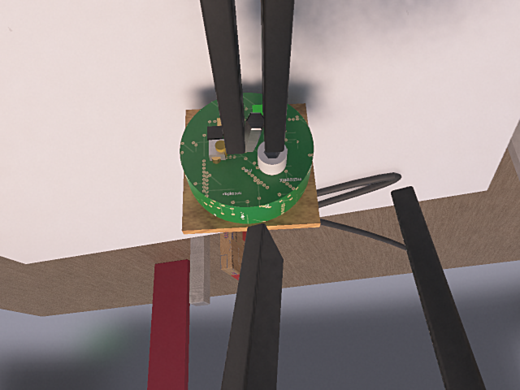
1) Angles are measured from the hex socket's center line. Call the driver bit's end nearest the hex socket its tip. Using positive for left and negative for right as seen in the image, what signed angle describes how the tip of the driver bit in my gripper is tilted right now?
6°
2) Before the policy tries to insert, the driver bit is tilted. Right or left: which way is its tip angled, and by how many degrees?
Left, 6 degrees
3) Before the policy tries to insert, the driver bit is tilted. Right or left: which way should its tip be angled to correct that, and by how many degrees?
Right, 6 degrees
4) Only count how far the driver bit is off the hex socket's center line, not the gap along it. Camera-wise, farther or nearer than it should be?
Farther
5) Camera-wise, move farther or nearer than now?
Nearer
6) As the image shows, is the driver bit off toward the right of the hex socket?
No
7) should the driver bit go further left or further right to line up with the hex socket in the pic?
further right
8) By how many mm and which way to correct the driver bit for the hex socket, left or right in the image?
11.6 mm right
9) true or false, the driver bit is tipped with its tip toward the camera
false
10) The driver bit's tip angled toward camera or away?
away
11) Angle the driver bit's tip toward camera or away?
toward
